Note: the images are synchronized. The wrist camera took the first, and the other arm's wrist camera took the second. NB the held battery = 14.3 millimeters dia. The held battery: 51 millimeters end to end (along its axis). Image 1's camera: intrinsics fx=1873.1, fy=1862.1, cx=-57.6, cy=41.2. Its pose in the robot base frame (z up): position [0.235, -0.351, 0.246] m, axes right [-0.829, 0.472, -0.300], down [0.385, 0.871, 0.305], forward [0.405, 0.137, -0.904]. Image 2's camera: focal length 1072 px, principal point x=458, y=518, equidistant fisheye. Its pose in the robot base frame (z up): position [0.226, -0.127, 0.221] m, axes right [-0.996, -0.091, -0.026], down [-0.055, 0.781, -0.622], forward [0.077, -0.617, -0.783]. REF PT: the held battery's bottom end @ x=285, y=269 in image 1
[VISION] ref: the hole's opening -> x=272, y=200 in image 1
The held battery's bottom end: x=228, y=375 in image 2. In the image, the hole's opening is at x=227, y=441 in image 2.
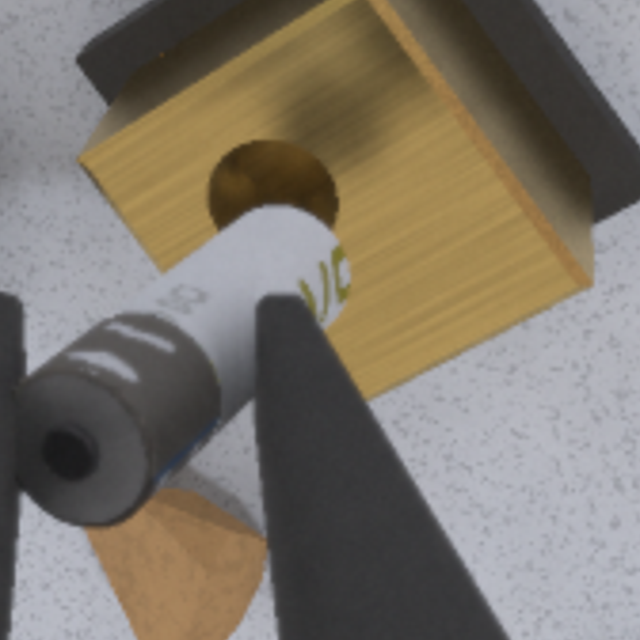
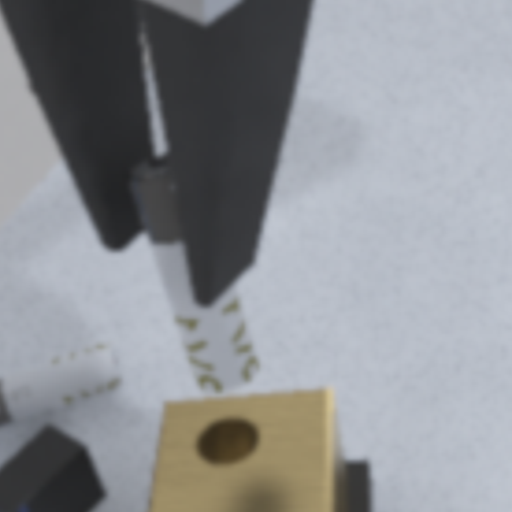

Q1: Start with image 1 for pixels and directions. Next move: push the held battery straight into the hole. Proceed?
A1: No. Tilt the held battery's back end 14° right, pivoting on its tip. Move the held battery 4 mm left and 3 mm to the far side. Then guide it straight in.
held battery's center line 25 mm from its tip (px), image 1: x=192, y=349
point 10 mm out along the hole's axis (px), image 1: x=259, y=234
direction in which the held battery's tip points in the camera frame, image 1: [0.50, -0.19, 0.84]
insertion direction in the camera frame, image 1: [0.30, -0.30, 0.90]
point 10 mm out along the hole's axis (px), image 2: x=219, y=411
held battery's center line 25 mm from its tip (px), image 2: x=196, y=274
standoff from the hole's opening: 22 mm
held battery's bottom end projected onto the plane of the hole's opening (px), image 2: x=246, y=444
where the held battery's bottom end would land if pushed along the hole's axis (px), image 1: x=310, y=191

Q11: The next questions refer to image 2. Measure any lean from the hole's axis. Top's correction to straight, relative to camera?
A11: 13° toward the camera.

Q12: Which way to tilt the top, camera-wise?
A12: Toward the camera.
